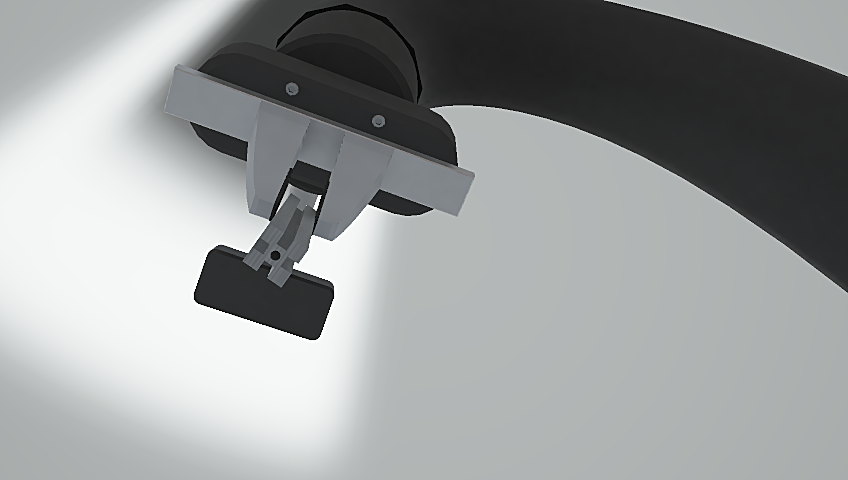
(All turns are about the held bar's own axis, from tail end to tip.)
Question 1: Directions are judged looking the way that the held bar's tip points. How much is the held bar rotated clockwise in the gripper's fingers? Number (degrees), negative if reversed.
-16
